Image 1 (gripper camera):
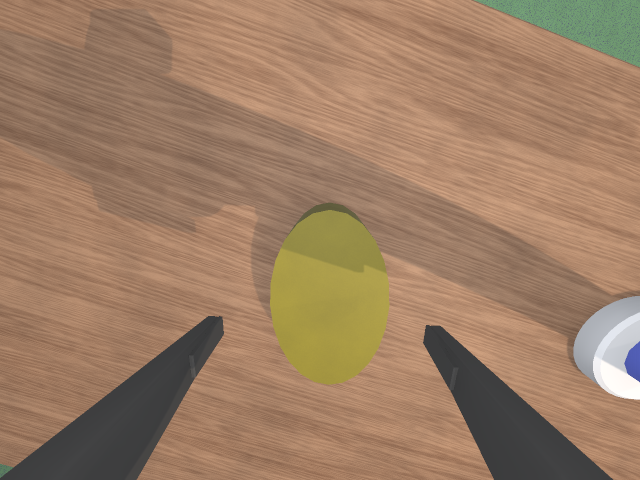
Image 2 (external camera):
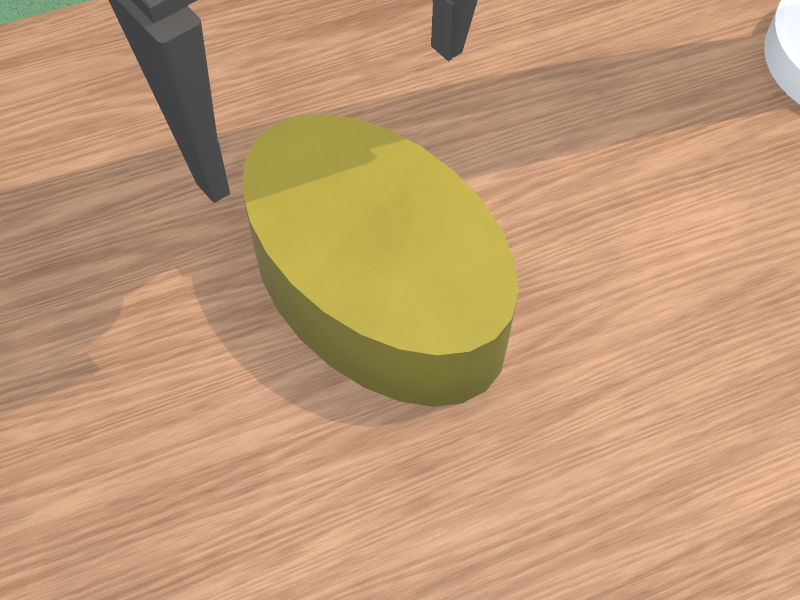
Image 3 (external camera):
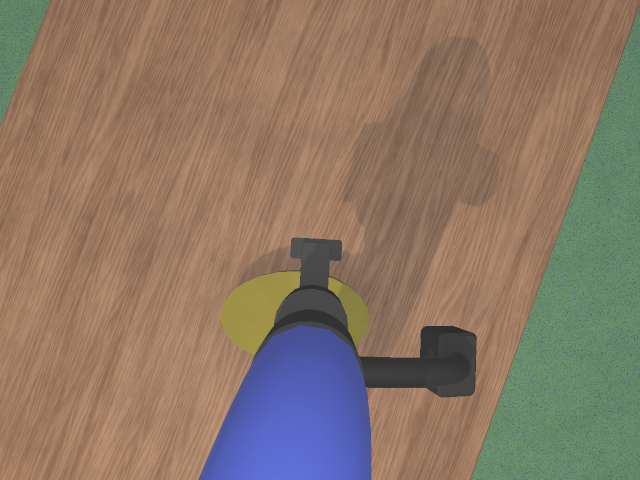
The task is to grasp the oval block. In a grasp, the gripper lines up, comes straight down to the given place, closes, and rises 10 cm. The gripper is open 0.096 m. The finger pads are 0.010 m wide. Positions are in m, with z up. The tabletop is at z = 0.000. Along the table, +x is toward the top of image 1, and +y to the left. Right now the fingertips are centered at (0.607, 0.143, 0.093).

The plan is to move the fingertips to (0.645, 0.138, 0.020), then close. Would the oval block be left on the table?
Yes.

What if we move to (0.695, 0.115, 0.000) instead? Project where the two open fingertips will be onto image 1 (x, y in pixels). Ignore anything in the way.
(299, 150) and (427, 153)

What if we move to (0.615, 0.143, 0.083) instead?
(230, 299) and (418, 306)

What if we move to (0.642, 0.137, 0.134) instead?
(174, 301) and (514, 315)

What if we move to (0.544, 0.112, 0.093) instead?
(291, 427) and (469, 436)

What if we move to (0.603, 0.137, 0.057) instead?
(256, 296) and (410, 303)

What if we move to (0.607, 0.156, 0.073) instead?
(214, 303) and (385, 310)
